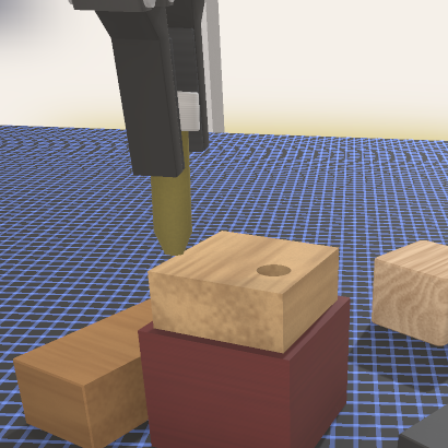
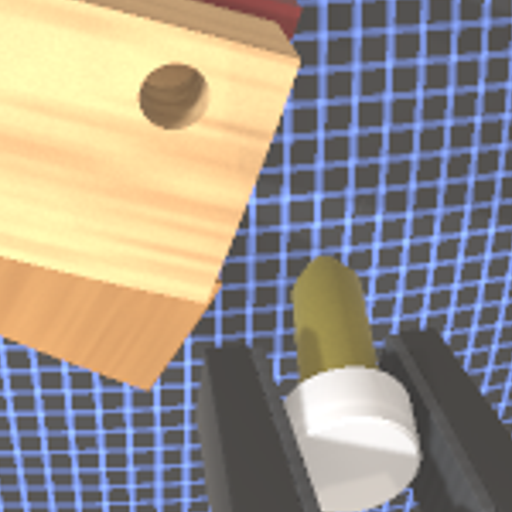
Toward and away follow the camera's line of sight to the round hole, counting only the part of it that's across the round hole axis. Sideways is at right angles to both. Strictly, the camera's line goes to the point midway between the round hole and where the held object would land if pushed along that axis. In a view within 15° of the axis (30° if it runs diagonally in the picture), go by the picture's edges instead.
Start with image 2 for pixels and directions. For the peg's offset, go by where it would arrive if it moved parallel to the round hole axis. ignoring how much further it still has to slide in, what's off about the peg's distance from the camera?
it's too far
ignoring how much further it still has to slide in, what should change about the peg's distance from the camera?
make it closer
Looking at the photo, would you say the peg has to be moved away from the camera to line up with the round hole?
No
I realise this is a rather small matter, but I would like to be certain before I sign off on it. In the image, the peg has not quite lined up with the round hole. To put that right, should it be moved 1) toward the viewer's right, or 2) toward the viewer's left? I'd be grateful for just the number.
2
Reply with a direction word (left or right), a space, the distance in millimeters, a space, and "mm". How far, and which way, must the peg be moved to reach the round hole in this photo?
left 15.4 mm
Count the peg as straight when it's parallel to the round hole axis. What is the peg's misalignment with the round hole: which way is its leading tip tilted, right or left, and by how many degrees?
Right, 7 degrees
